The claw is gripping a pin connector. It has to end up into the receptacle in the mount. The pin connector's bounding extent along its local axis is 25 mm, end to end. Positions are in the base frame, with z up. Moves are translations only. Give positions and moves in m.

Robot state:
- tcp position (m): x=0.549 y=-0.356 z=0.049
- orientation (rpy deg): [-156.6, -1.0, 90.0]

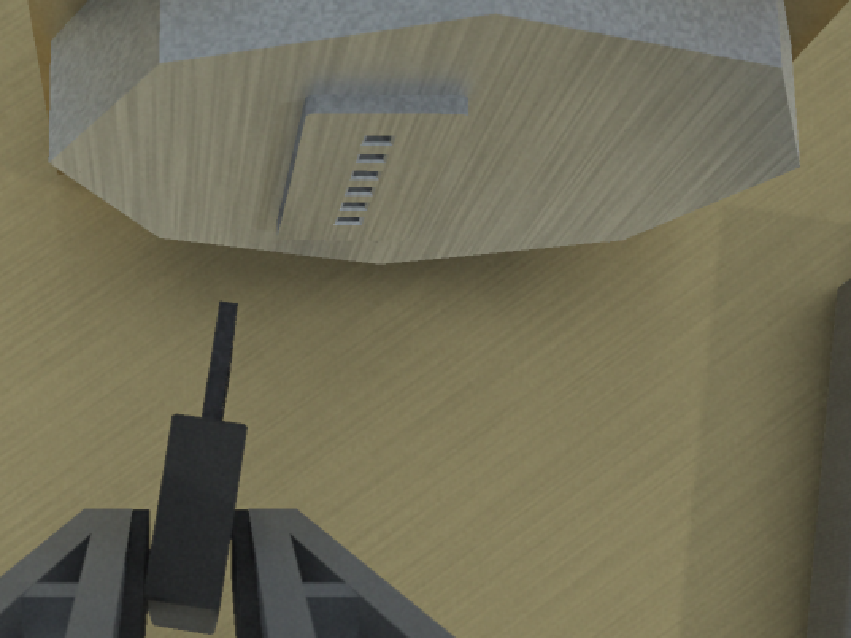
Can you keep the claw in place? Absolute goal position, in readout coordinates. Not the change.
x=0.549 y=-0.356 z=0.049
